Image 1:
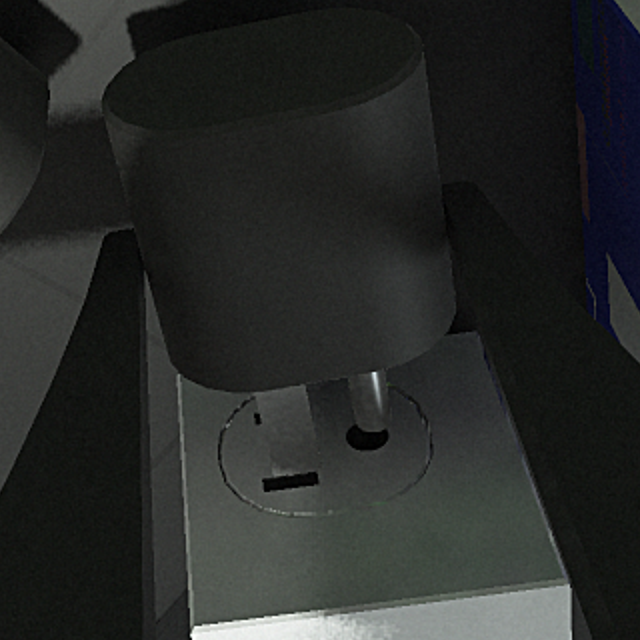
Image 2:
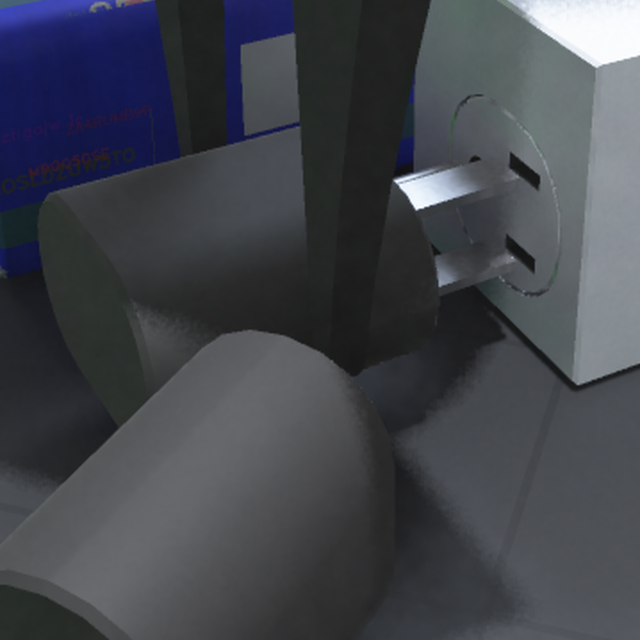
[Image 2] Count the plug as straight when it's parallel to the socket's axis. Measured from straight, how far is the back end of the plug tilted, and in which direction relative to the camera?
2°, toward the camera
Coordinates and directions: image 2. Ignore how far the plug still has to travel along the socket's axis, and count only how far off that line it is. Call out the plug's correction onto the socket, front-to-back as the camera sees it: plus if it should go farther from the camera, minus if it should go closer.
-1.0 mm
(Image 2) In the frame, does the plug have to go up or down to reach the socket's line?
It has to go down in the frame.
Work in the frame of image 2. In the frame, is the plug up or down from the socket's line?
It's up from the line in the frame.
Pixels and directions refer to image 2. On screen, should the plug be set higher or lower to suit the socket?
lower
